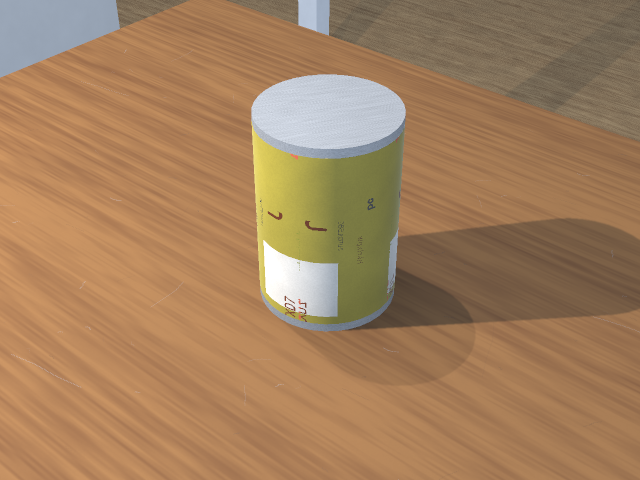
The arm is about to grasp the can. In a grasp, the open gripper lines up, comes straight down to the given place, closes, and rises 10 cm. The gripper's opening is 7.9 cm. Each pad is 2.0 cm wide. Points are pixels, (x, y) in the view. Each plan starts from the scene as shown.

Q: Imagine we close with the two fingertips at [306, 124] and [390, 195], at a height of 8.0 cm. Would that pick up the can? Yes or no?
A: Yes

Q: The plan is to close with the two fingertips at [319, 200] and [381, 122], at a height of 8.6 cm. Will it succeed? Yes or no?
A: Yes
